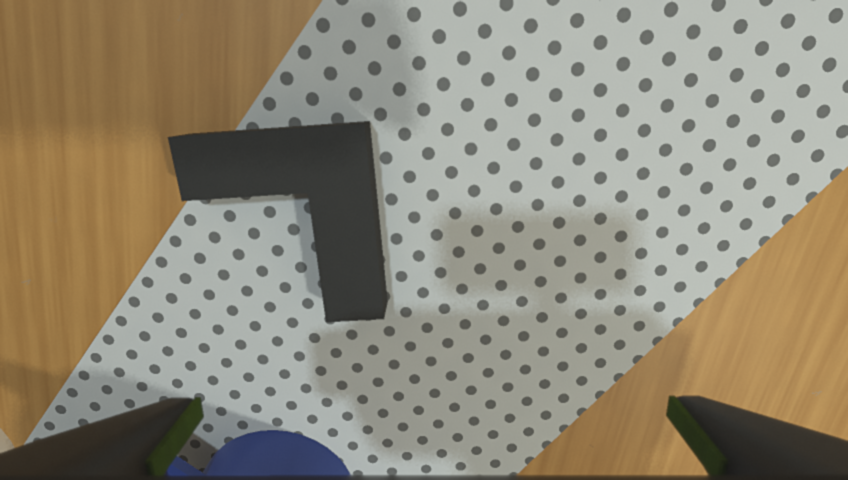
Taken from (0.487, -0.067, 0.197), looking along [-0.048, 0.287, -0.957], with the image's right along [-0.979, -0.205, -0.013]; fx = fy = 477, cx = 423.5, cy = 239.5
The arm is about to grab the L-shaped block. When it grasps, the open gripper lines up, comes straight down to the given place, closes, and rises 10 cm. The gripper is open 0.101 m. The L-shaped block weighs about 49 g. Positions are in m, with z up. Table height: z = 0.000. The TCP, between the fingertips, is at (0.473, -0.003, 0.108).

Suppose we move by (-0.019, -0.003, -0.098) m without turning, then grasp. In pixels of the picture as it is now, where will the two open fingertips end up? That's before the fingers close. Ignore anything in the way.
(357, 261) and (601, 259)

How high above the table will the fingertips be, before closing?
0.010 m

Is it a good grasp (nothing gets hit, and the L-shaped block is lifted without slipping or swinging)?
No
